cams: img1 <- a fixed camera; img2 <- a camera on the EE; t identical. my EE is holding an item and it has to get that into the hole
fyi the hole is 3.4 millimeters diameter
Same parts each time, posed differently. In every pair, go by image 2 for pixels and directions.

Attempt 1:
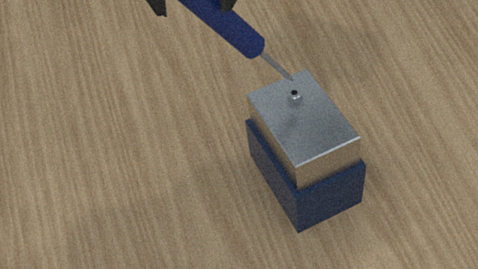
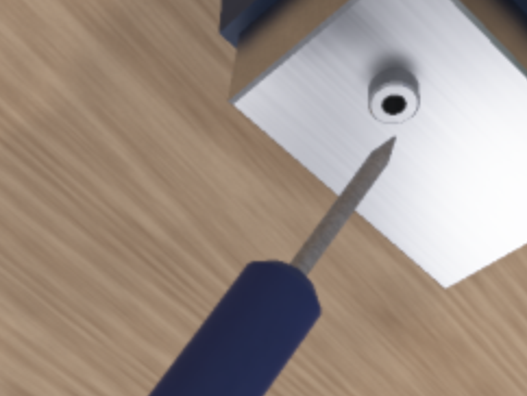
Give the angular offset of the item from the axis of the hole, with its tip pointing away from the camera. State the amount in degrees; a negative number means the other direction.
-13
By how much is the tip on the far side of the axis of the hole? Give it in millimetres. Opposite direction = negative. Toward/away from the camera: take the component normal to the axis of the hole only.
0
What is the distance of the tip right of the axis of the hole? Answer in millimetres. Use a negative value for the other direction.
0

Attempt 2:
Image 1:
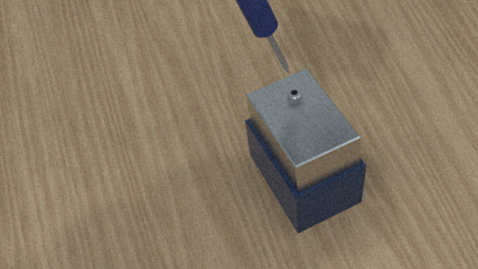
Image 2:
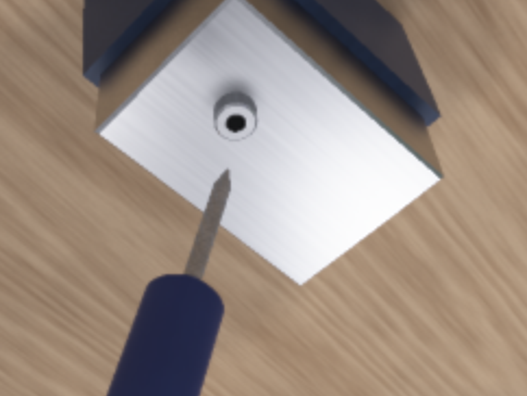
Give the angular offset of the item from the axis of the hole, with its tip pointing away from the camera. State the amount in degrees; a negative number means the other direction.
-6
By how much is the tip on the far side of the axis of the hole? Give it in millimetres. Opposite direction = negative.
0
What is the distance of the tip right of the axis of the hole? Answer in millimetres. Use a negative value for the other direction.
-2

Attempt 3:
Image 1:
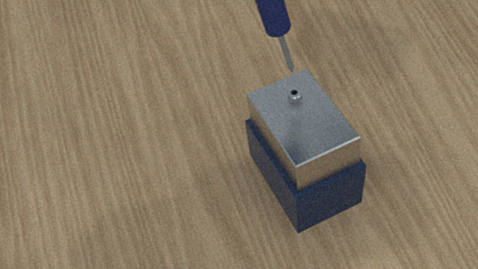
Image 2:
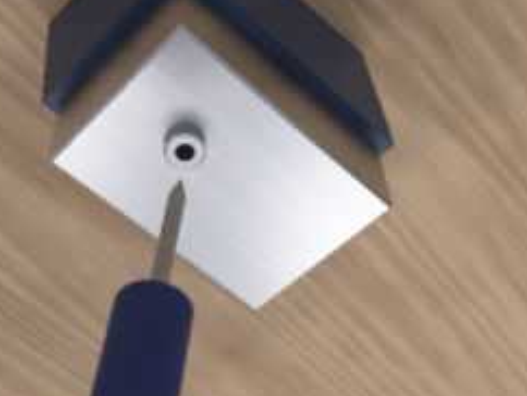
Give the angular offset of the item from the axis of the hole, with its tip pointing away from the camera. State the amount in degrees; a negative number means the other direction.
-6
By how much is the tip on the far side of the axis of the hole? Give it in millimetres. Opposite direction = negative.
-2
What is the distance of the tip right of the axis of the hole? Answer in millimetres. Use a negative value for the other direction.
-1

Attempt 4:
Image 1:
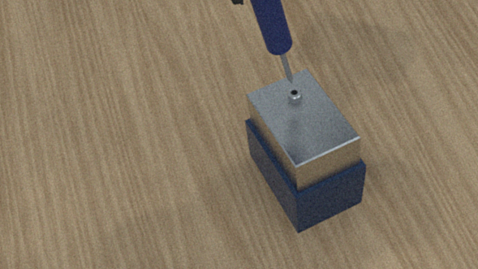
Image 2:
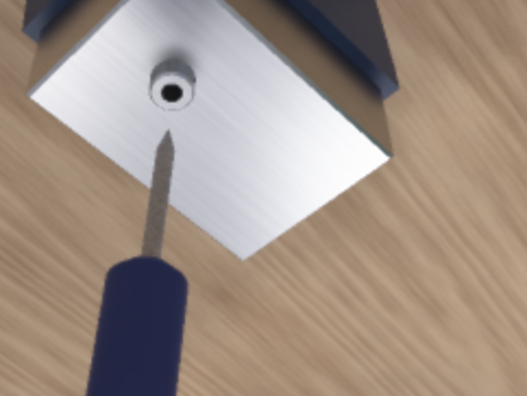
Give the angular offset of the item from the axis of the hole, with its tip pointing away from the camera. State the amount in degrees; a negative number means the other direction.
-11
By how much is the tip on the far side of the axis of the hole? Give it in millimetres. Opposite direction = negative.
+2
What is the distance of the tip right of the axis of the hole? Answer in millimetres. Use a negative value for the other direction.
0

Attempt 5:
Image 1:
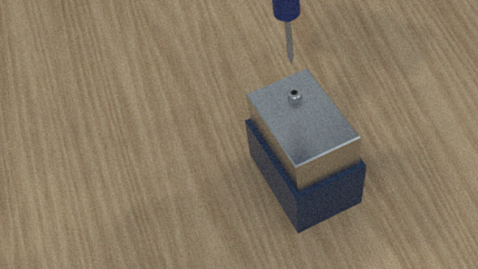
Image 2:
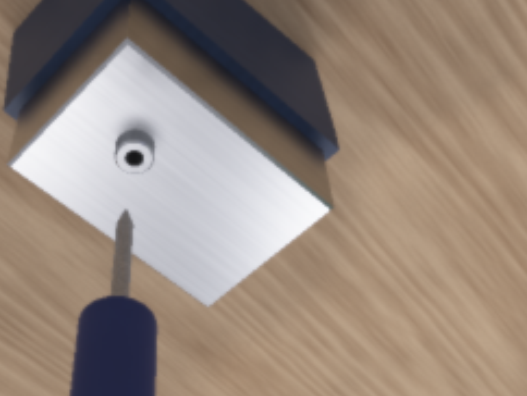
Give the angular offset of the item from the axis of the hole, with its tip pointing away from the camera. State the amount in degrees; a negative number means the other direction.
0
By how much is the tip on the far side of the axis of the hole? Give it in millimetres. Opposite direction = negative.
-1
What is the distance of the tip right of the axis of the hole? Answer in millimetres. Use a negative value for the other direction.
-1

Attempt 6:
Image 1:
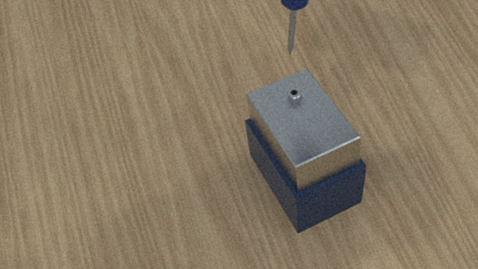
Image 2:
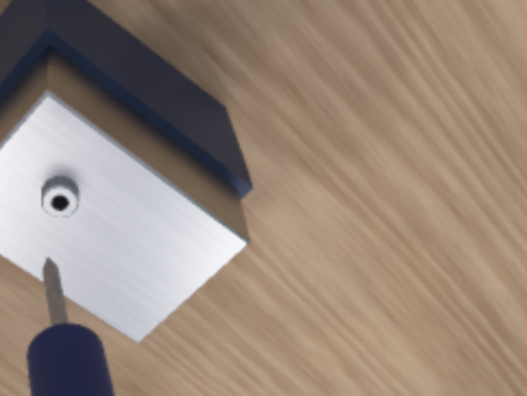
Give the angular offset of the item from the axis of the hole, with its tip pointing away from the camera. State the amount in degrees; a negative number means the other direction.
+5
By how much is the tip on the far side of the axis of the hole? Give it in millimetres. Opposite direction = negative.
-2
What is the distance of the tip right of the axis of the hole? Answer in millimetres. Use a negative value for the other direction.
-2
